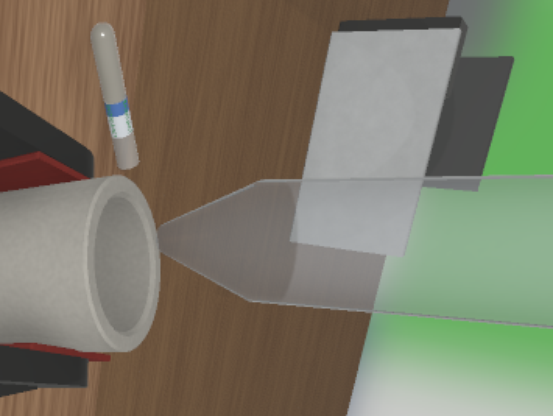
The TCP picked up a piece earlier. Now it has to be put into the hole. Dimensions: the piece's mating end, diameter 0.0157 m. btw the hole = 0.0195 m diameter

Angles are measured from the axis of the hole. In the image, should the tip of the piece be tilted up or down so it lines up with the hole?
down
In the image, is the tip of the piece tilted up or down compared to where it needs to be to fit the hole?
up
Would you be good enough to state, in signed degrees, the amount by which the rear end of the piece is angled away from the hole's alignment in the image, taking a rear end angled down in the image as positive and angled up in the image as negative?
+7°
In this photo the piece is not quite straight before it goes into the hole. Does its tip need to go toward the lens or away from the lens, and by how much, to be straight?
Toward the lens, 6°
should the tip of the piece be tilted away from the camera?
no
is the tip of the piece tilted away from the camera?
yes
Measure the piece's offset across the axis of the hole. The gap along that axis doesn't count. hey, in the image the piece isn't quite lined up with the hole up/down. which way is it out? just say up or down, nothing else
up
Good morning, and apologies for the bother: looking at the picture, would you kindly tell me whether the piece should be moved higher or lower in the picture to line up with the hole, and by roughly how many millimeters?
Lower, by 3.4 mm
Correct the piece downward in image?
Yes
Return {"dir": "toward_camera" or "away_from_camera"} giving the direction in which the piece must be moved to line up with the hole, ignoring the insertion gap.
{"dir": "toward_camera"}
